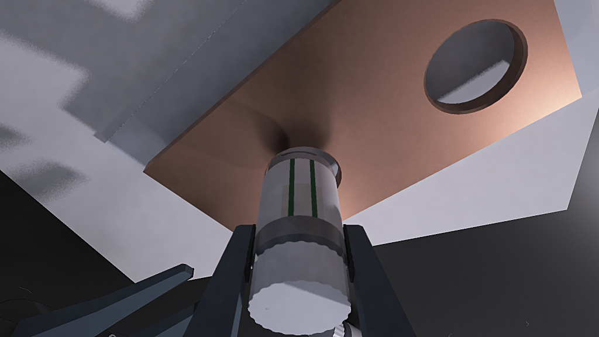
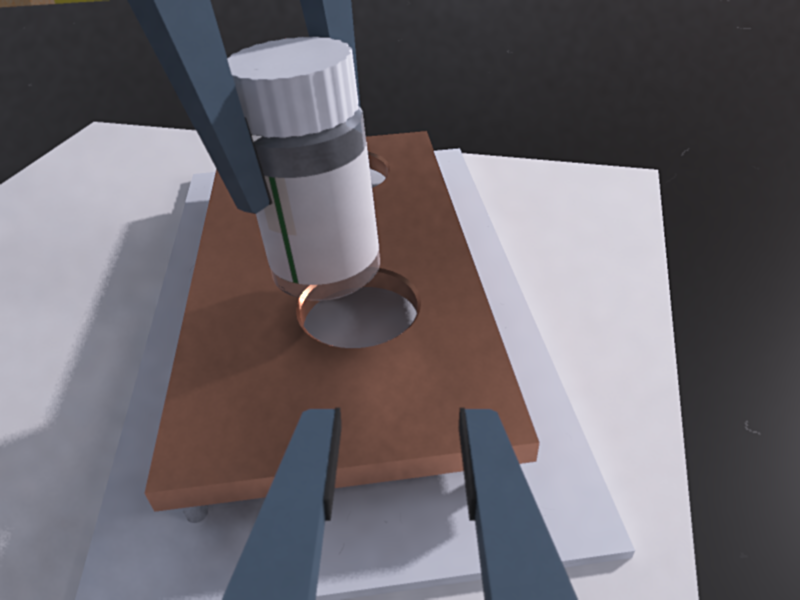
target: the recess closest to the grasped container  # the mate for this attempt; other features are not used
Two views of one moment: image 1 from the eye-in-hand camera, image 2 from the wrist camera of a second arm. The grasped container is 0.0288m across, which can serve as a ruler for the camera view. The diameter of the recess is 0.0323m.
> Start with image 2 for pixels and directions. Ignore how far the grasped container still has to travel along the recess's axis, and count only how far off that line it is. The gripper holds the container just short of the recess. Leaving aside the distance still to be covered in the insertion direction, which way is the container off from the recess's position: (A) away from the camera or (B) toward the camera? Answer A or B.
A
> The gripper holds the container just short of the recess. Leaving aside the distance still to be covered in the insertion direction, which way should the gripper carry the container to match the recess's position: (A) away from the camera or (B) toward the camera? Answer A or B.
B
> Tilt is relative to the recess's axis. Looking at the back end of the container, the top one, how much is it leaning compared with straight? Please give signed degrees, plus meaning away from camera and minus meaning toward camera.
+1.7°
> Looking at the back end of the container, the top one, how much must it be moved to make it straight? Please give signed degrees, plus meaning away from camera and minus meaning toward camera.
-1.7°
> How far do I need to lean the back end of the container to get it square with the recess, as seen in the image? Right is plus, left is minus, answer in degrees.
1.8°
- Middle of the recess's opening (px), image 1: x=303, y=177
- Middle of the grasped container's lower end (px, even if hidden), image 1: x=299, y=177
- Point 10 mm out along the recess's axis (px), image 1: x=303, y=193
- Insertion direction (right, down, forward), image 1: [0.00, -0.64, 0.77]
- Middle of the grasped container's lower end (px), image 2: x=327, y=271
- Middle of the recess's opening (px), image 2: x=358, y=304
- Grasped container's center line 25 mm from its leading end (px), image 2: x=311, y=188
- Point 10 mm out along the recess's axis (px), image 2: x=355, y=275
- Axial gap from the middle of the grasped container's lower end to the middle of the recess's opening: 9 mm
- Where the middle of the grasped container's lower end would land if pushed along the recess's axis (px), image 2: x=331, y=298
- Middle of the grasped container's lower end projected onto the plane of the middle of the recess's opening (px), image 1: x=299, y=163
